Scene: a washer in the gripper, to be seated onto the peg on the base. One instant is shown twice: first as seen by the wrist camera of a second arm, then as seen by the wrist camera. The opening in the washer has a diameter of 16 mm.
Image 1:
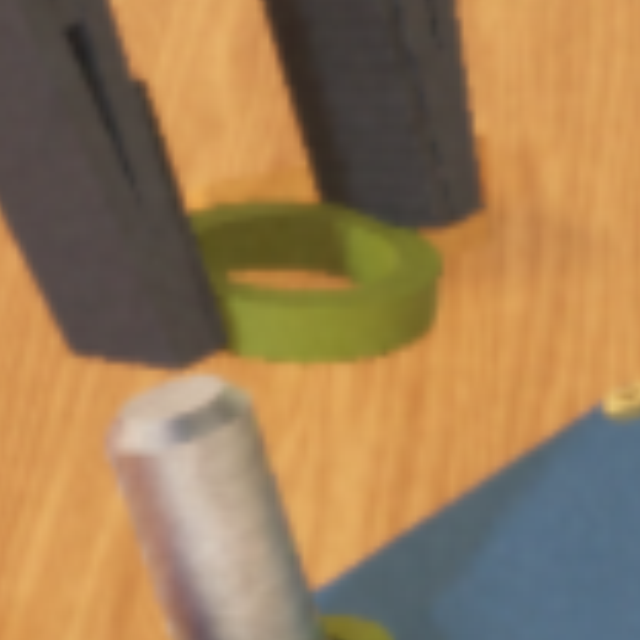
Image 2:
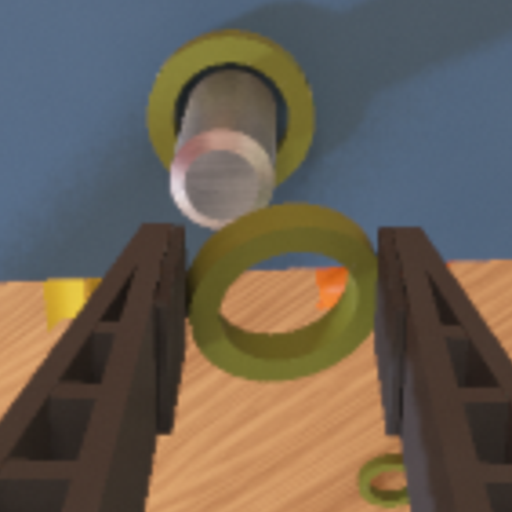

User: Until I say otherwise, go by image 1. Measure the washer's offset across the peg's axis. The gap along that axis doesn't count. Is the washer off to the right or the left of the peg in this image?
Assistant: The right
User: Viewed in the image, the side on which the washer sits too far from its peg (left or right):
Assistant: Right
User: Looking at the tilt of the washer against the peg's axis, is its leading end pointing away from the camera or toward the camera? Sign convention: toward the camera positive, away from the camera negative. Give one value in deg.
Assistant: -6.7
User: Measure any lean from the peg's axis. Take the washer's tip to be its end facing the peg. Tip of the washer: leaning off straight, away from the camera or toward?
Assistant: Away
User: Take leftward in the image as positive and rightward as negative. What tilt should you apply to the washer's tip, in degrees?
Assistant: -18.9°
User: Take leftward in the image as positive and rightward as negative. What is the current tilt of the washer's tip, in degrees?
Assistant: 18.9°
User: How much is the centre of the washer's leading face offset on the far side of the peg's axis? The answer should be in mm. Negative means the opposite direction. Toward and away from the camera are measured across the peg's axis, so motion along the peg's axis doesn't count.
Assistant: -4.3
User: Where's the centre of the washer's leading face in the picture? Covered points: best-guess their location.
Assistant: (291, 307)
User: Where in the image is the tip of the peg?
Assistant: (171, 399)
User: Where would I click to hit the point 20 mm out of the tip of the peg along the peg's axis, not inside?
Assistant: (94, 164)
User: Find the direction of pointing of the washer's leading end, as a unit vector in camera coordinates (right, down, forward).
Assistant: [-0.06, 0.88, 0.48]
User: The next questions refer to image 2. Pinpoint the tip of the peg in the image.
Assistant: (221, 185)
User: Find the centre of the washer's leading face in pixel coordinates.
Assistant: (281, 281)
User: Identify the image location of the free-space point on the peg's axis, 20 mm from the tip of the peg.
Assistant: (211, 252)
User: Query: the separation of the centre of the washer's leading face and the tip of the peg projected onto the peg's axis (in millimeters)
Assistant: 5.6
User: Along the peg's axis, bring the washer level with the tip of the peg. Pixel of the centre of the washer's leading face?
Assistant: (281, 262)
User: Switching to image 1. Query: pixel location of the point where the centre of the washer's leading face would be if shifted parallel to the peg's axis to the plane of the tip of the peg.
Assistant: (311, 373)
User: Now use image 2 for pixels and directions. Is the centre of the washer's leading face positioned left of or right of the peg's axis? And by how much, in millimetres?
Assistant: 7.8 mm right
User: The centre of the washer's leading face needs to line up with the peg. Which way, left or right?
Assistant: left
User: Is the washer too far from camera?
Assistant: Yes
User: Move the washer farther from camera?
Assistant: No
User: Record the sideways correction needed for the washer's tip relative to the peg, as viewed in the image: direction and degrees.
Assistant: Right, 13.3°
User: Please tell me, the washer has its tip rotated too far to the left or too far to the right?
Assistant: Too far to the left.
